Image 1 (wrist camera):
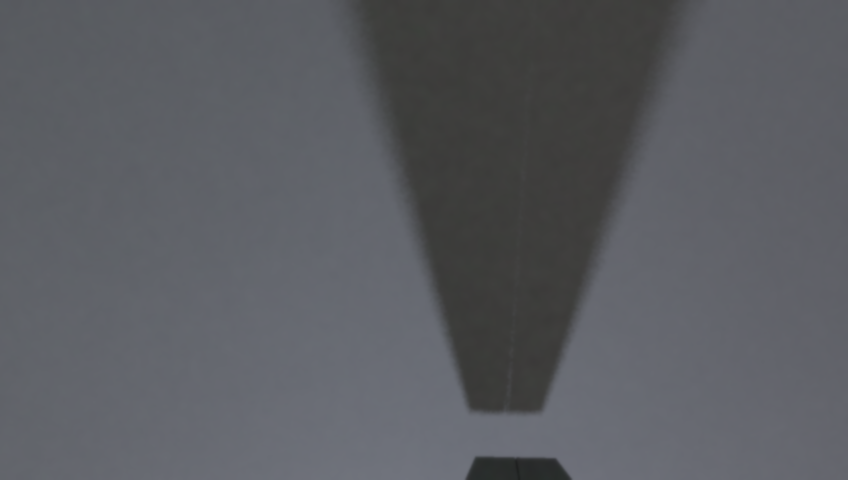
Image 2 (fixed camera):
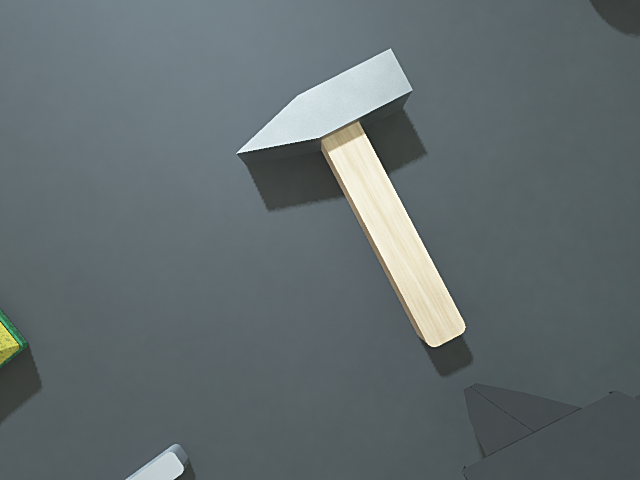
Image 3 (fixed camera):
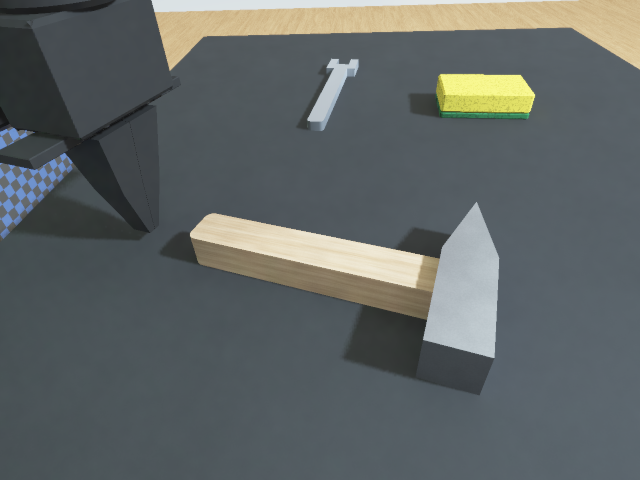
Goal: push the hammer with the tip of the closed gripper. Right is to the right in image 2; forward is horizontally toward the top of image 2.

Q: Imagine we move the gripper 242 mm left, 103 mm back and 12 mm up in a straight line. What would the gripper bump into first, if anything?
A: Nothing
